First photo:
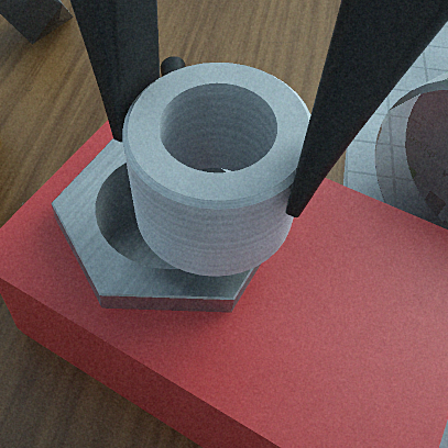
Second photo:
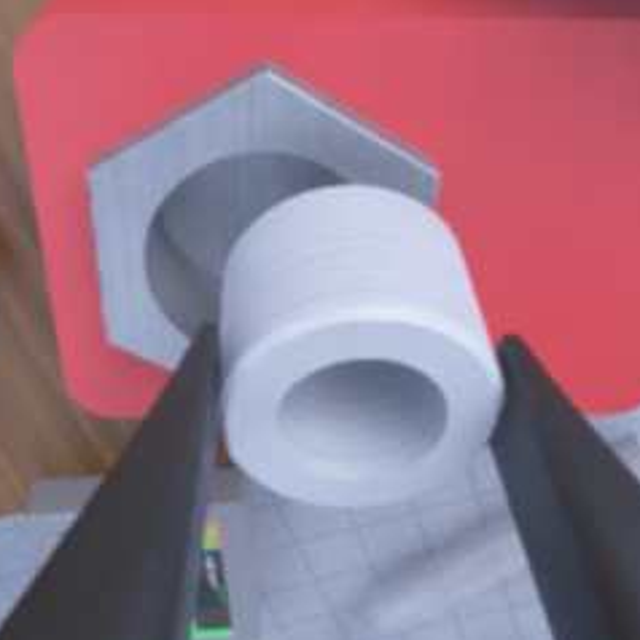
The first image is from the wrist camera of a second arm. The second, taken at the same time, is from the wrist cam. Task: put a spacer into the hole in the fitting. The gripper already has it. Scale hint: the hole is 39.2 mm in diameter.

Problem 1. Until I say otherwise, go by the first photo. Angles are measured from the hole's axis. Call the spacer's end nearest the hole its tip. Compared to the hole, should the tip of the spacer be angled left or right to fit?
Left.

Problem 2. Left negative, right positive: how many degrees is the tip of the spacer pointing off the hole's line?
2.8°

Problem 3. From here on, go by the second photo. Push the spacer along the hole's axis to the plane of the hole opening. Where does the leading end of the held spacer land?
[338, 266]

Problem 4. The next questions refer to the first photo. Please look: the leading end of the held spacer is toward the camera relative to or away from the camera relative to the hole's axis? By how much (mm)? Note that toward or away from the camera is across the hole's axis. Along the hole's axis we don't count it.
5.7 mm toward

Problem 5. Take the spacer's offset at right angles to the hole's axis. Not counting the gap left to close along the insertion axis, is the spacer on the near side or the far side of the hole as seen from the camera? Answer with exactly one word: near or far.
near

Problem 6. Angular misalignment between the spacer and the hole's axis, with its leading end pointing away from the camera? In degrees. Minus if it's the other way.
+5.1

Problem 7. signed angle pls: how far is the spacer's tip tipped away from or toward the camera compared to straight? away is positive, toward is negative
+5.1°

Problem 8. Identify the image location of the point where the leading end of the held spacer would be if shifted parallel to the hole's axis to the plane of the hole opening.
[210, 226]

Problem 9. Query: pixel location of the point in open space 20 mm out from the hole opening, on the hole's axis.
[171, 152]

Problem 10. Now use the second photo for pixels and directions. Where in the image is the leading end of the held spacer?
[342, 292]

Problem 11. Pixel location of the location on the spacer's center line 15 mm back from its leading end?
[351, 355]

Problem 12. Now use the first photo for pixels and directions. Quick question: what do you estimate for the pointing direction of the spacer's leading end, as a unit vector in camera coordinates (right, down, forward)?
[0.06, 0.51, 0.86]

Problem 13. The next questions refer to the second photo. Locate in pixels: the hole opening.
[263, 265]

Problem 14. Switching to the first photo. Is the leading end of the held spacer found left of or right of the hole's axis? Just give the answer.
Right

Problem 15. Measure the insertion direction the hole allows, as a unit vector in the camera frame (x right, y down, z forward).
[0.00, 0.58, 0.82]

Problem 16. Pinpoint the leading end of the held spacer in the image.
[213, 206]

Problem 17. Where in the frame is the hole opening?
[169, 205]

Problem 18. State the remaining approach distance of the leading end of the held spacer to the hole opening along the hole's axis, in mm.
8.3 mm

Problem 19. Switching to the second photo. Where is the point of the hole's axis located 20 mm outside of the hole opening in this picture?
[265, 332]
